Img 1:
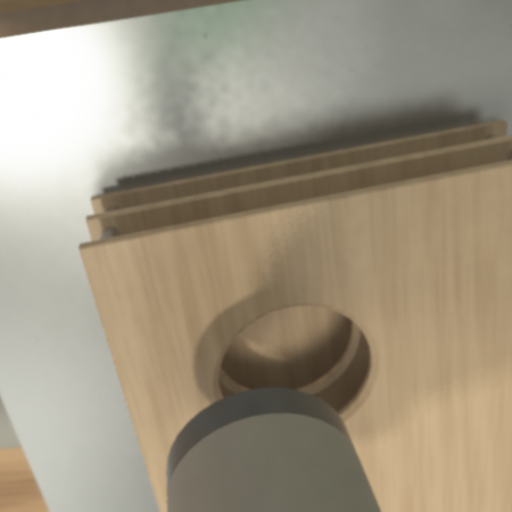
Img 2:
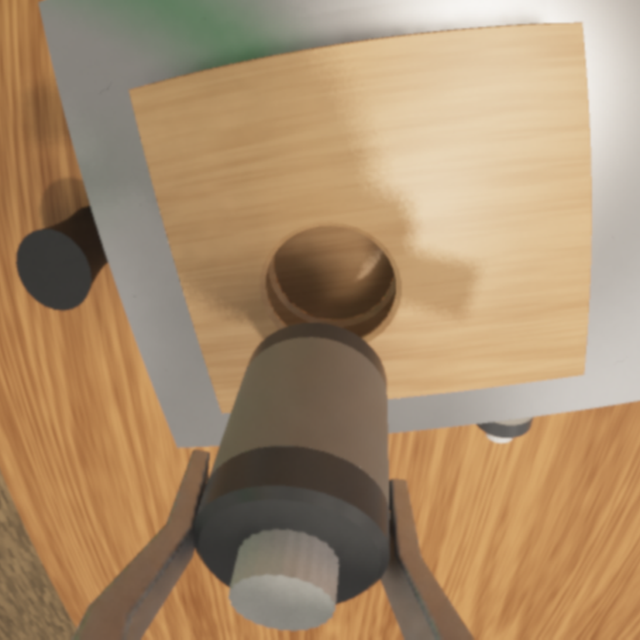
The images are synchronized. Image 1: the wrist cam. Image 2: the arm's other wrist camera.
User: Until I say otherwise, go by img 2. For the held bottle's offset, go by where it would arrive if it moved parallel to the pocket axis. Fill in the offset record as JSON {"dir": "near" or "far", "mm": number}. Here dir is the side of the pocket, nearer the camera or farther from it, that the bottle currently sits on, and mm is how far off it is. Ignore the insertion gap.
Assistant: {"dir": "far", "mm": 16.9}
